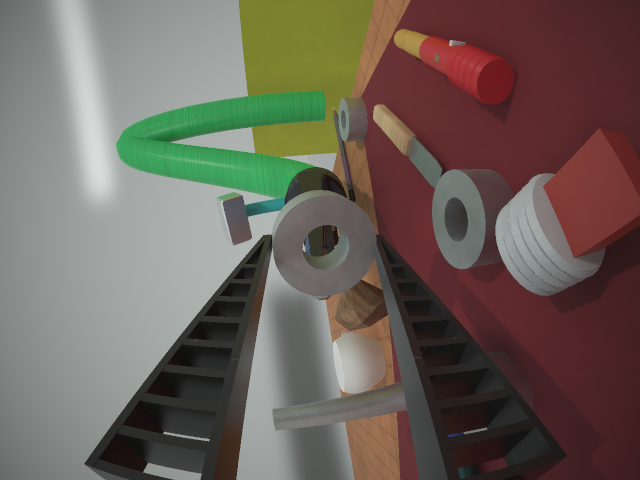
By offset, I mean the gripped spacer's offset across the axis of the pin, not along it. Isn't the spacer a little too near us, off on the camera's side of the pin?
Yes

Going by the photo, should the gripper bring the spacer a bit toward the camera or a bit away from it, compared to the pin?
A bit away from the camera, 30.2 mm.

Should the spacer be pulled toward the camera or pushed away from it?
pushed

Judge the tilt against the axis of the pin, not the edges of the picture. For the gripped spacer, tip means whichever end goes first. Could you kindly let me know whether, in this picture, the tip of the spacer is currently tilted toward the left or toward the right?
The tip is tilted toward the left.
